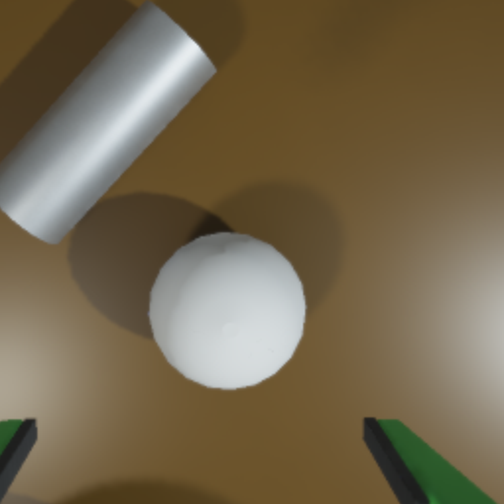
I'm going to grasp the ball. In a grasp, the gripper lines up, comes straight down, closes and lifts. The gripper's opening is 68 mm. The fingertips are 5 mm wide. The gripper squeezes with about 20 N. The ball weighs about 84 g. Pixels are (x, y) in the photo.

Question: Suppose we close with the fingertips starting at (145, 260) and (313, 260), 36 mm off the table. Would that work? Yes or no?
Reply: No
